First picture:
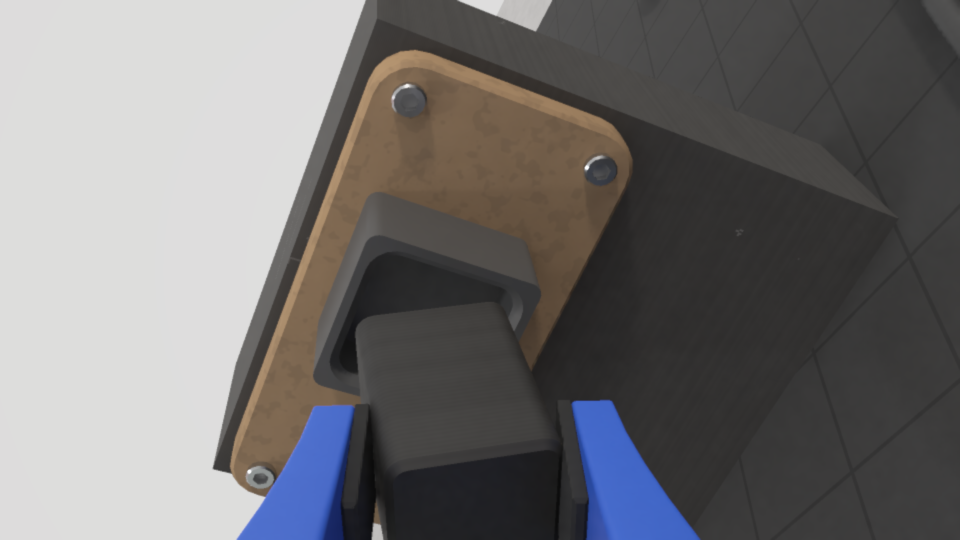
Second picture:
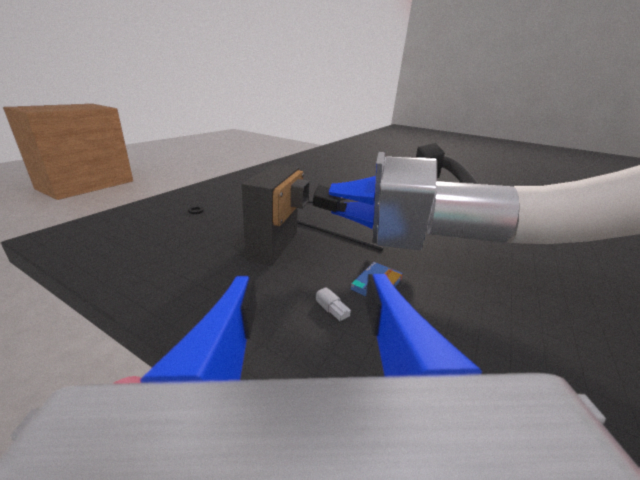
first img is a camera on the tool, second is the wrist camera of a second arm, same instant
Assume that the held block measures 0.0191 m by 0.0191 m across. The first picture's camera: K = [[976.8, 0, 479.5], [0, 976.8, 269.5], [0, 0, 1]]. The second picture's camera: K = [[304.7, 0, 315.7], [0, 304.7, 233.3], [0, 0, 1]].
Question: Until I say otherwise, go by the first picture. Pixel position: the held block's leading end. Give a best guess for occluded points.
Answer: [431, 366]

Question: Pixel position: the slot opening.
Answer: [425, 336]

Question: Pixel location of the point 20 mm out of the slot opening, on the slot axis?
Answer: [433, 425]

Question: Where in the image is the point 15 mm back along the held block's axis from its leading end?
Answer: [454, 442]

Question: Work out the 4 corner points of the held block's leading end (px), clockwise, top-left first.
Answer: [360, 318], [498, 302], [496, 408], [368, 426]

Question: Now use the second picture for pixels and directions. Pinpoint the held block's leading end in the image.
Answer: [315, 195]

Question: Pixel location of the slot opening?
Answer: [306, 194]

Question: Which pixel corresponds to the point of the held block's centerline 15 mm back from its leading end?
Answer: [328, 198]

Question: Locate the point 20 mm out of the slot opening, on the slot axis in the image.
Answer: [323, 197]

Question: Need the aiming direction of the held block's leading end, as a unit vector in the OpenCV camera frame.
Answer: [-0.95, -0.29, 0.14]

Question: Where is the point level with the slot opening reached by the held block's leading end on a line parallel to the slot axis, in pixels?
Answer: [306, 193]

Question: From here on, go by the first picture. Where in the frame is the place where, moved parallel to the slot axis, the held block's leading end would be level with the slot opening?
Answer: [428, 323]

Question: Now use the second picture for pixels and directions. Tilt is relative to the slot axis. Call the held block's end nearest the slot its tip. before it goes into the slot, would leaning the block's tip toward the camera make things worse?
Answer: yes

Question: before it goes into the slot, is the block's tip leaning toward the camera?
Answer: yes

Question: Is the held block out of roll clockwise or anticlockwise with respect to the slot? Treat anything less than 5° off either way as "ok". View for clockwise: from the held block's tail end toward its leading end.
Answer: anticlockwise

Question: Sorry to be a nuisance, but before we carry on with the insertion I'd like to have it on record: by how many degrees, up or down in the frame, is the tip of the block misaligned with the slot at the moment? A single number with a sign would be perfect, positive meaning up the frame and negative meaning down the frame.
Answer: +7.1°

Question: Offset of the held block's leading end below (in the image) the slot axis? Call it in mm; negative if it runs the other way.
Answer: -1

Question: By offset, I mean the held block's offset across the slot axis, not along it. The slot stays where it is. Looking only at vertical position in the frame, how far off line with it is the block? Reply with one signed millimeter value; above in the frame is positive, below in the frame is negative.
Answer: +1 mm

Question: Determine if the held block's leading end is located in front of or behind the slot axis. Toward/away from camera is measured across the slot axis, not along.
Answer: behind
